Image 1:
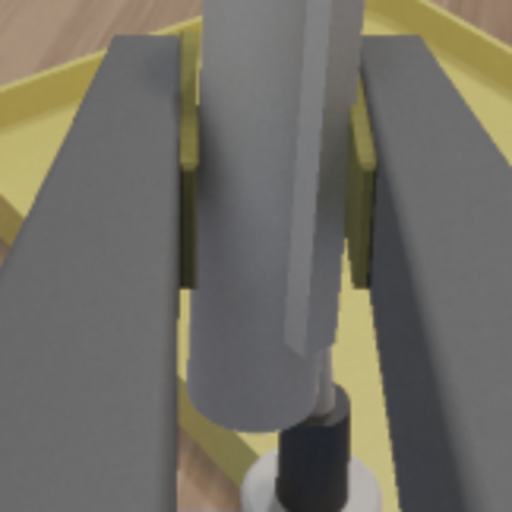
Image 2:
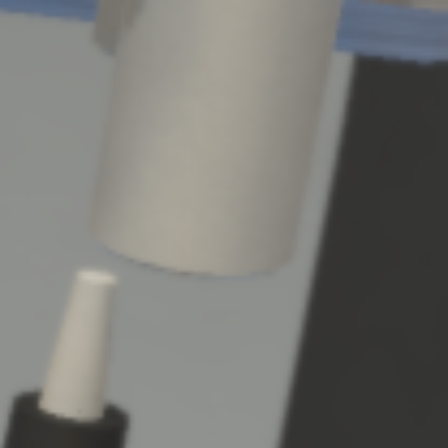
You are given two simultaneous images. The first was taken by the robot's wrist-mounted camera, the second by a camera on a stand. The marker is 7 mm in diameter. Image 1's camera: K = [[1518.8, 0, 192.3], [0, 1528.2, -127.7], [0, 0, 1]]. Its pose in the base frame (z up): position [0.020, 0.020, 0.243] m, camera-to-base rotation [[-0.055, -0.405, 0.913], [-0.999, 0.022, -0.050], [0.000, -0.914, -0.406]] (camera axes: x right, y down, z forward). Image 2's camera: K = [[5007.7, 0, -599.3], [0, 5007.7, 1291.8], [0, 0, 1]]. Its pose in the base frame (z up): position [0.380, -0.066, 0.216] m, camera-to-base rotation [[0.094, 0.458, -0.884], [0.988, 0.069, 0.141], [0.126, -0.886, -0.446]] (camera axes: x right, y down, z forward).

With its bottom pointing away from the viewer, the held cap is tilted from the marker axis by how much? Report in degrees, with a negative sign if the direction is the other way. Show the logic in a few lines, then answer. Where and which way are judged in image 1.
If it were straight, the held cap would be seen about 47° from end-on
It's seen about 51° from end-on
Its back end leans 51 - 47 = 4° away from the viewer, so its bottom points toward the viewer
=> -4
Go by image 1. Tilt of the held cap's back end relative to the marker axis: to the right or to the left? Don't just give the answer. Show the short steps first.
Bottom at [251, 390]
30 mm back along its center line: [271, 72]
If it were straight, that would be at [258, 84]
The difference has a component of 12.6 px to the right
At about 12.97 px/mm, that's 12.6 / 12.97 = 1.0 mm
Its back end leans asin(1.0 / 30) = 2° that way, so its bottom points to the left
=> right
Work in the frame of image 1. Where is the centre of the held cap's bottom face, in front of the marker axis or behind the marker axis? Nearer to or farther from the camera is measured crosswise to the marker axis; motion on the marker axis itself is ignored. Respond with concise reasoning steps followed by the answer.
Image 1: bottom at [251, 390], marker at [318, 338]
Image 2: bottom at [189, 245], marker at [96, 277]
Let g be the gap along the axis, d the offset away from image 1's camera, and s the offset to the right in image 1
s ≈ -5.6 mm
In image 1 it looks -4.6 mm out along the axis: 0.76 g + 0.65 d + 0.02 s = -4.6
In image 2 it looks 2.5 mm out along the axis: 0.97 g - 0.24 d - 0.03 s = 2.5
Solving: g = 0.5 mm, d = -7.5 mm
=> in front
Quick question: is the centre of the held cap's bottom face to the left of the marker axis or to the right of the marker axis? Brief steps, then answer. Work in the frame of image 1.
Bottom at [251, 390], marker at [318, 338]
Gap along the axis ≈ 0.5 mm
Pushed straight on, it lands at [251, 395]
Its miss has a component of 65.0 px to the left
Scale that way ≈ 11.54 px/mm
Offset = 65.0 / 11.54 = 5.6 mm
=> left
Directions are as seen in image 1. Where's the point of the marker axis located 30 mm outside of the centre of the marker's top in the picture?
[331, 43]
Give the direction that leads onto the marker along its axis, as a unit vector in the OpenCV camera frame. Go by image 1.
[0.00, 0.91, 0.41]
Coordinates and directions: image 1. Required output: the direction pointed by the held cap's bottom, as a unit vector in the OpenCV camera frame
[-0.04, 0.94, 0.35]
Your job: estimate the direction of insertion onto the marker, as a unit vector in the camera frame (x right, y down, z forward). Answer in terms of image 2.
[-0.13, 0.89, 0.45]
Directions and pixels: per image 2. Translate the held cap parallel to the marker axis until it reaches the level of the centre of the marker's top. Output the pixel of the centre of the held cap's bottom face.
[188, 254]
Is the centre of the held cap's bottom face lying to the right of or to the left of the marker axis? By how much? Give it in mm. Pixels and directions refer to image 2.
right, 4.5 mm
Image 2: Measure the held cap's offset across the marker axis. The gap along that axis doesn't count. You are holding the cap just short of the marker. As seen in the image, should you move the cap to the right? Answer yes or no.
No
